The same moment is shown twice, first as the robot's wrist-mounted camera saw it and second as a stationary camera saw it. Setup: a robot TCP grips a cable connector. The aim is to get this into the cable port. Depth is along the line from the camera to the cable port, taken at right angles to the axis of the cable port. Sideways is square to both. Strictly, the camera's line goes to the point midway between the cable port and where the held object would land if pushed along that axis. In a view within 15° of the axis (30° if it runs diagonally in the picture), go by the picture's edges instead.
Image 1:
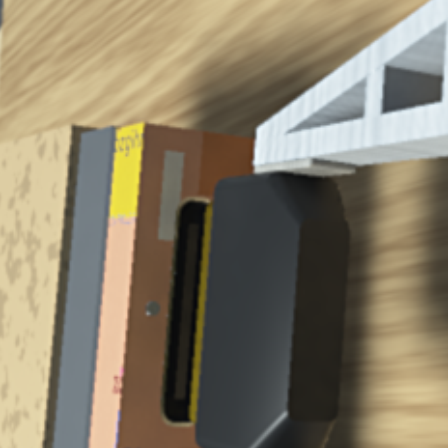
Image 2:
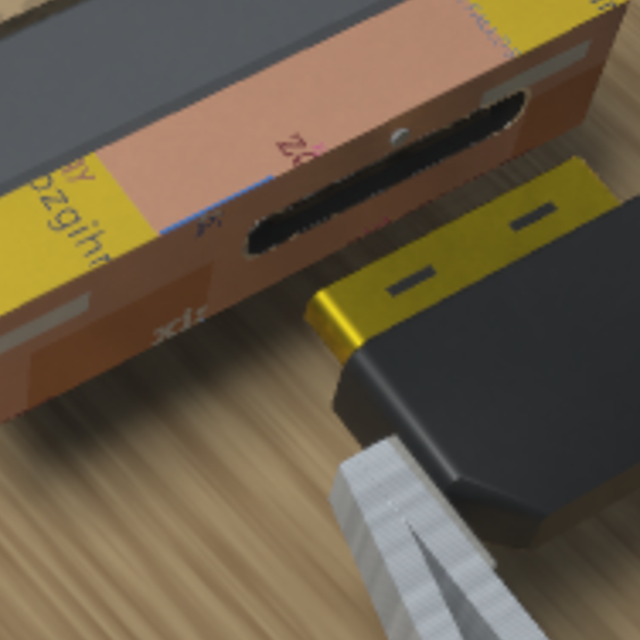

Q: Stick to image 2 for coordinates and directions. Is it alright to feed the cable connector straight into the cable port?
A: Yes. It's lined up and straight, so slide it straight in.
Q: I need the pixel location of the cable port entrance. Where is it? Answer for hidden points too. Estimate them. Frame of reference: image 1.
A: [189, 310]
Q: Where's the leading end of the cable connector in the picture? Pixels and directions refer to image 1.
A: [214, 311]
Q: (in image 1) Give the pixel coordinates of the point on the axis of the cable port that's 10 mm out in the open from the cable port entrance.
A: [220, 313]
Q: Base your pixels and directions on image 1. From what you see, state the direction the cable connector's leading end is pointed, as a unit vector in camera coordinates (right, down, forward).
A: [-0.51, 0.05, 0.86]
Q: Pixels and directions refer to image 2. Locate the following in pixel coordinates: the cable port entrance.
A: [388, 172]
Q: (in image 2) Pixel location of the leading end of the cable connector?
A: [444, 235]
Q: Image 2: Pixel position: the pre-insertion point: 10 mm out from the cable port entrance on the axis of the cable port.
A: [455, 251]
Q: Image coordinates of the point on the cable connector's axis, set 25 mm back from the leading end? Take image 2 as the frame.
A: [621, 448]
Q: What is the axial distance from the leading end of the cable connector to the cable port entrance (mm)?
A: 8 mm
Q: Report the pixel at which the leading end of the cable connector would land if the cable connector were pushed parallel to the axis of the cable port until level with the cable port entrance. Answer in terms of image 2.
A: [389, 171]
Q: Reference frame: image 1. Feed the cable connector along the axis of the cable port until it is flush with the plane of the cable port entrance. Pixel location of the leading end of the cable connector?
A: [188, 309]
